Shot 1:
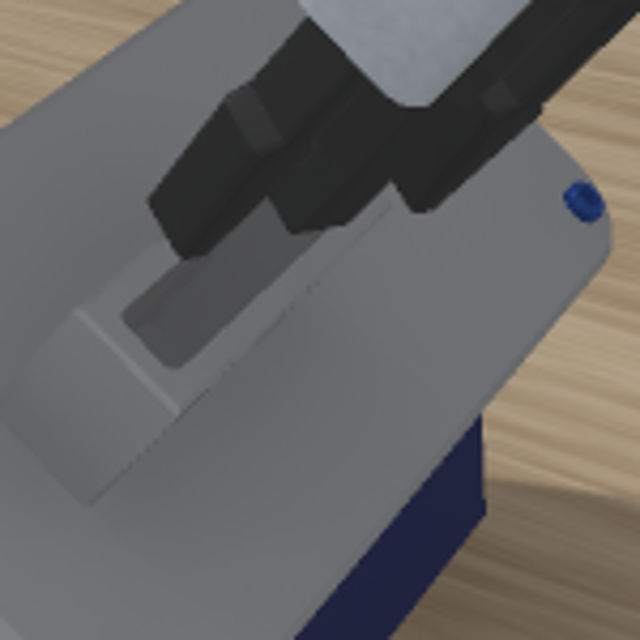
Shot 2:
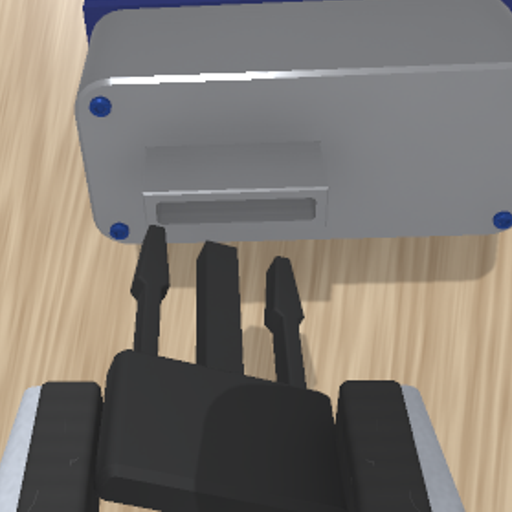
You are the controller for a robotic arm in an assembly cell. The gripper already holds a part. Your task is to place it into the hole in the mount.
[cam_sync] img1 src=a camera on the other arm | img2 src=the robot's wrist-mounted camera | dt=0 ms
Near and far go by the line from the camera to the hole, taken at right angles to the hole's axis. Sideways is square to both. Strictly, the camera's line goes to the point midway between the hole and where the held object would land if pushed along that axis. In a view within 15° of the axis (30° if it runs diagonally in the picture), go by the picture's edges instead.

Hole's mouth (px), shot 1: (248, 252)
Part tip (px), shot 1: (298, 204)
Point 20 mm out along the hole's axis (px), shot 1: (407, 86)
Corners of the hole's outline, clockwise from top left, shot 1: (116, 316), (313, 143), (364, 195), (174, 375)
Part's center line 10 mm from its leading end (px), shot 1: (381, 117)
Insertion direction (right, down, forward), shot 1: [-0.52, 0.50, 0.70]
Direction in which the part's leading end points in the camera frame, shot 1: [-0.52, 0.50, 0.70]
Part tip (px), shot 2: (216, 251)
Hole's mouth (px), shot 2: (235, 211)
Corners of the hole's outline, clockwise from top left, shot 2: (155, 202), (316, 197), (315, 220), (157, 224)
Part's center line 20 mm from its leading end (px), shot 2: (219, 350)
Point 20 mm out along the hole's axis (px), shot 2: (240, 298)
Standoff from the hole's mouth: 9.3 mm
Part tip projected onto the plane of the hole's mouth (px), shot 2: (216, 213)
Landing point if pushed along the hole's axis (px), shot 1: (227, 277)

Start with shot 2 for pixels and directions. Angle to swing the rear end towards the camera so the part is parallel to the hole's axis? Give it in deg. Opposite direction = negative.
0

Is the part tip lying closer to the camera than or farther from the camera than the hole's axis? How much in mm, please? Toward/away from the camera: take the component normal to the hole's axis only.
0.4 mm farther

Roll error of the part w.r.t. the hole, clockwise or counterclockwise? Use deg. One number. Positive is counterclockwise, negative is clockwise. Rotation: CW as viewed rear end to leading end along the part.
-22

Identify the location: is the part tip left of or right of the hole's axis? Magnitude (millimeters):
3.6 mm left

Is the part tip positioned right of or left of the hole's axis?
Left

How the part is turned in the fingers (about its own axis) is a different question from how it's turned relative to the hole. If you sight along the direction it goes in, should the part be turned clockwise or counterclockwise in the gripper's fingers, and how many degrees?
Counterclockwise, 20 degrees
